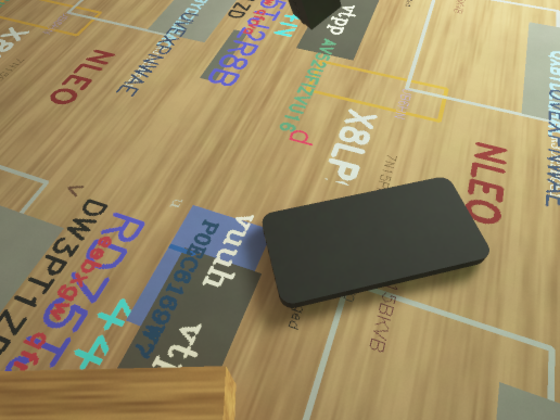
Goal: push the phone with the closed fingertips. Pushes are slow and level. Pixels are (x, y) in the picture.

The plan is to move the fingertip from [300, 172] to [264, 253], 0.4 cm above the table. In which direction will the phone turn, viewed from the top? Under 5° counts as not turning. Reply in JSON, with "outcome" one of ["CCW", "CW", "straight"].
{"outcome": "CCW"}
